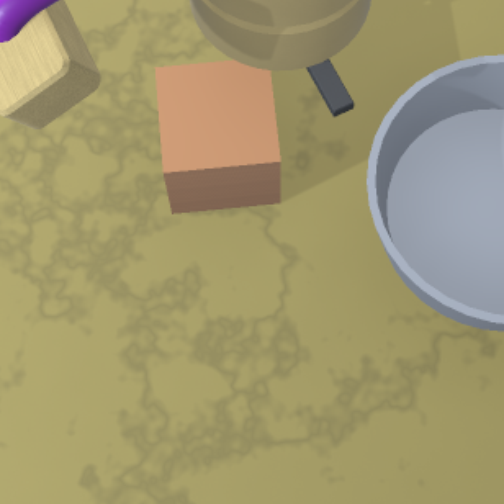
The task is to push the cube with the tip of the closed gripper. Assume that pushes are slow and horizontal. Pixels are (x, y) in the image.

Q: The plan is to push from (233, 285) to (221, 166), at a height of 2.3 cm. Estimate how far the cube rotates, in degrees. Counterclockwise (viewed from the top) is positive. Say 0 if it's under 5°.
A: 0
